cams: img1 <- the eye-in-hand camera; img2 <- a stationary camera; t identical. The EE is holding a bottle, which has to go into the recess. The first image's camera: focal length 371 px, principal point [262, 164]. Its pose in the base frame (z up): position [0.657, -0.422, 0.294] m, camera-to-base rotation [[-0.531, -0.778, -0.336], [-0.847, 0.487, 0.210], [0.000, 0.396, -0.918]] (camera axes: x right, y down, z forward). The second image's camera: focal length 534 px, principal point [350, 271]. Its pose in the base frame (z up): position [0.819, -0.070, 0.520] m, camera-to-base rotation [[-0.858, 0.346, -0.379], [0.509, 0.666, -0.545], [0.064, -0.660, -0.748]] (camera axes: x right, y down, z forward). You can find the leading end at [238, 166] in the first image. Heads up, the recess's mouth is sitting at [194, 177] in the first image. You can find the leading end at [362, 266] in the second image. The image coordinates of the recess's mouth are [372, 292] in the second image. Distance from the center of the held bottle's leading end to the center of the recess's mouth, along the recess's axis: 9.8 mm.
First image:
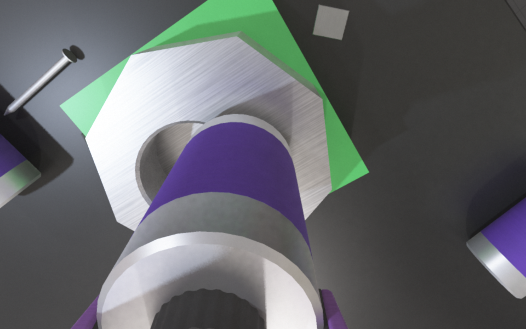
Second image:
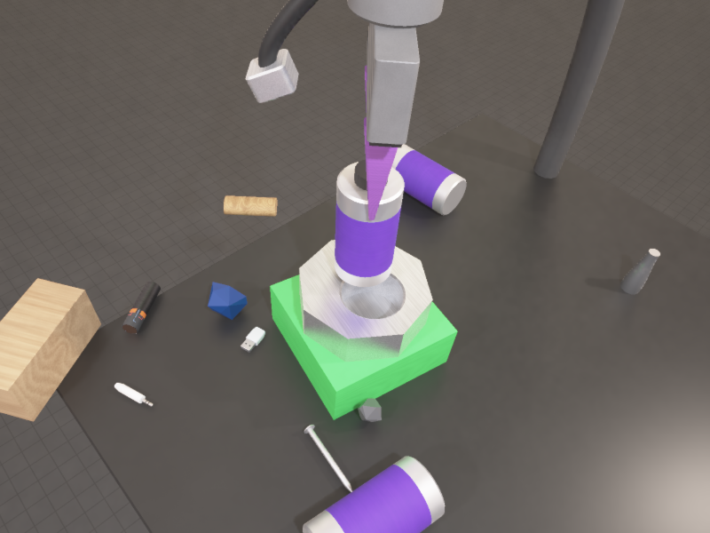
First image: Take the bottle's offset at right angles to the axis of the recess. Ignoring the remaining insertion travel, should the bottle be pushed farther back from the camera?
Yes.
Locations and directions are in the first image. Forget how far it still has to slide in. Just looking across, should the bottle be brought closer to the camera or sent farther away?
farther away
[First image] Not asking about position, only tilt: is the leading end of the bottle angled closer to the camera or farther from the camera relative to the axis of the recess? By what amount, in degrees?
farther, 1 degree
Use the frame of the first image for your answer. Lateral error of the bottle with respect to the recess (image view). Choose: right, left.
Right
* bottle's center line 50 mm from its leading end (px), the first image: [230, 212]
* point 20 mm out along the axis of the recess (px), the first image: [187, 193]
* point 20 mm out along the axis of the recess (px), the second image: [374, 279]
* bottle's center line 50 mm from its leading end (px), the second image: [366, 231]
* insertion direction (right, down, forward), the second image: [-0.06, 0.66, 0.75]
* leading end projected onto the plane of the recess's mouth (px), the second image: [362, 272]
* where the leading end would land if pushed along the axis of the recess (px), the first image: [239, 159]
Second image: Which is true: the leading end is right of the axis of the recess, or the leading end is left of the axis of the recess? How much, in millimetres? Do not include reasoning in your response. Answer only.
left, 13.5 mm
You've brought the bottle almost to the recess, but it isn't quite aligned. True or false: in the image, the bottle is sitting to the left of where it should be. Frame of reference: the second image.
True
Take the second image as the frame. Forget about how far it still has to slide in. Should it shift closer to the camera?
Yes
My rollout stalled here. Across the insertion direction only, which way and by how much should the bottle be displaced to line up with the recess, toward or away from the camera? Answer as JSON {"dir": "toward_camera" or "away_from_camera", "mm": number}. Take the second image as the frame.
{"dir": "toward_camera", "mm": 24.9}
